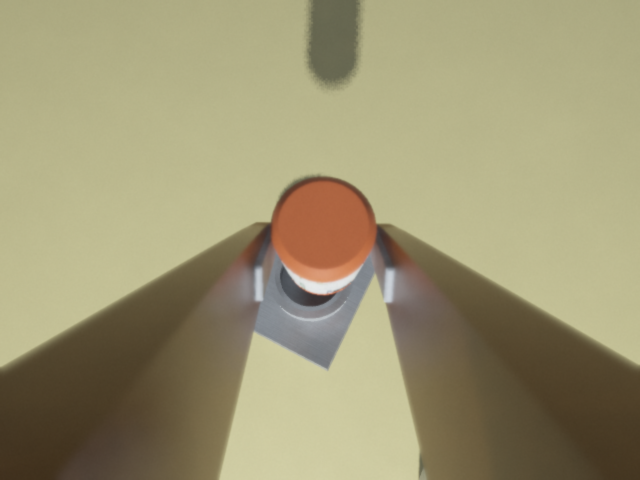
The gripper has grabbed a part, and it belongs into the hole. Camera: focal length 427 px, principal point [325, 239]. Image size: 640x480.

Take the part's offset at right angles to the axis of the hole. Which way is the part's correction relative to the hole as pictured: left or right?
Left

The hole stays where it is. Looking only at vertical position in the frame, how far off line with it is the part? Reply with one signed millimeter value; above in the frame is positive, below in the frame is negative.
-1 mm

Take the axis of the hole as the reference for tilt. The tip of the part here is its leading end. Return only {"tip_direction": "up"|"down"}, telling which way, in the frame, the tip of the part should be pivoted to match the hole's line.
{"tip_direction": "down"}

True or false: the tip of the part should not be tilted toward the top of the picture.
True
